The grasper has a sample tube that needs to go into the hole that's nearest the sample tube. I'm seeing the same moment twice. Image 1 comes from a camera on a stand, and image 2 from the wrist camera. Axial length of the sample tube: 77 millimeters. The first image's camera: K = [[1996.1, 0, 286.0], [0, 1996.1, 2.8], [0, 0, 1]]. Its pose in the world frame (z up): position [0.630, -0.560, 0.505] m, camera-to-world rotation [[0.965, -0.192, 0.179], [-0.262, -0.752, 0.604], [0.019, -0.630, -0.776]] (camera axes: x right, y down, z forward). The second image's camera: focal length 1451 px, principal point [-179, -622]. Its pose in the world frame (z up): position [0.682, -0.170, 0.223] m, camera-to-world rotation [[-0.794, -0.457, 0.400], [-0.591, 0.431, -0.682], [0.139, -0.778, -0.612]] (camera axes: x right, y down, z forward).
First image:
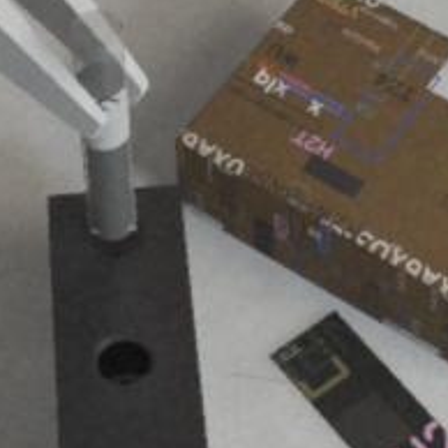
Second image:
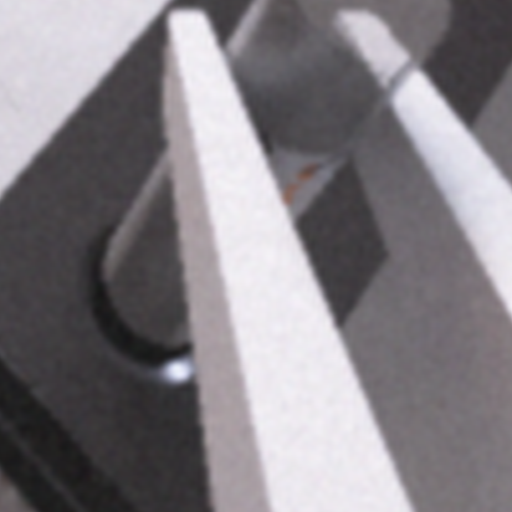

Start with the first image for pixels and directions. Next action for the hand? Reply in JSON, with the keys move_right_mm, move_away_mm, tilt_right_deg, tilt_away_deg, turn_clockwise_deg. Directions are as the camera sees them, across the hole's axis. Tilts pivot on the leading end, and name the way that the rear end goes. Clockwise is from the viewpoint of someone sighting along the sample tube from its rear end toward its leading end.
{"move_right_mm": 0.1, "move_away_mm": 0.0, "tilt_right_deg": 0, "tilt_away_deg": 0, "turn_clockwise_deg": 0}
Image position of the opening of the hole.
[114, 235]
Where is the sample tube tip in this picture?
[112, 223]
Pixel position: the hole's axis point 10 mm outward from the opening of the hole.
[112, 212]
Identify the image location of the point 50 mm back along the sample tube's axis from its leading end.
[102, 100]
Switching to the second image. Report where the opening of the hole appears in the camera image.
[148, 297]
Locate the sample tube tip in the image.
[158, 283]
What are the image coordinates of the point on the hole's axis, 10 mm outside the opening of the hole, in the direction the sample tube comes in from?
[167, 270]
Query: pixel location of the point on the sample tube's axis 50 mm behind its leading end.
[277, 112]
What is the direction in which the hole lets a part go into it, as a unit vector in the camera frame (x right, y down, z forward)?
[-0.07, 0.74, 0.67]
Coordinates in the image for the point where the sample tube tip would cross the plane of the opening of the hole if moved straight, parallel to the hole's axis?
[148, 298]
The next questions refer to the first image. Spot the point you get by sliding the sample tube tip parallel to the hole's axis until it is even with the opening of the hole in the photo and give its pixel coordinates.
[113, 235]
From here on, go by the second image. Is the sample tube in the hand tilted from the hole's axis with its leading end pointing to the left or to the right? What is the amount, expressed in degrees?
0°
